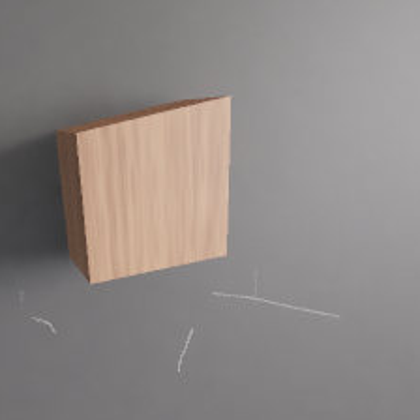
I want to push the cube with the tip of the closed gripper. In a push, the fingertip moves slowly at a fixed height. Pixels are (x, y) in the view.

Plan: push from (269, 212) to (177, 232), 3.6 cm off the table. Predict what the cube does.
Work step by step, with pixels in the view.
In the view, it goes mostly left.
The center of mass is at (136, 189). Projected to the push's height, it's at (145, 193).
The push's line passes below the center of mass.
Pushing left, below the center of mass, turns it clockwise.
Answer: It slides, and turns clockwise by about 25° (seen from above).
